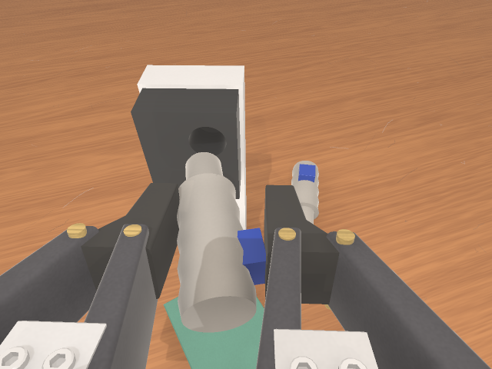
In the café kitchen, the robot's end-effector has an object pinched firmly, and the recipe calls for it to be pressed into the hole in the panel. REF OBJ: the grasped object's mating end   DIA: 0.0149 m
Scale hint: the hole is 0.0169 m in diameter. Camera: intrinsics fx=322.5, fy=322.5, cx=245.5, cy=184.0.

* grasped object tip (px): [203, 165]
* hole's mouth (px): [207, 142]
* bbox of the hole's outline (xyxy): [188, 126, 226, 156]
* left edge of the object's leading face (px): [186, 164]
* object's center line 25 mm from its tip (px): [208, 209]
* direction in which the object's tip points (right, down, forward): [-0.16, -0.67, 0.72]
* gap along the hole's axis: 15.3 mm
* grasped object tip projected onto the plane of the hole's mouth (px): [207, 142]
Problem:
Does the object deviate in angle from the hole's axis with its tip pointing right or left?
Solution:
left
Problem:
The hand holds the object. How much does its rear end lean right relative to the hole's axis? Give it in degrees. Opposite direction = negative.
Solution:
+10
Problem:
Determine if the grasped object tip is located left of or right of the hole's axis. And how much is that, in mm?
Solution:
0.1 mm right
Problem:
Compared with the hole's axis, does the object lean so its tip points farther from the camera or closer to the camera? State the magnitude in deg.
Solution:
6 deg farther
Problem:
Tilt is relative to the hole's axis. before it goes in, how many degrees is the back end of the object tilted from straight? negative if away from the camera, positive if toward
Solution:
+6°
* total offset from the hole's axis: 0.2 mm
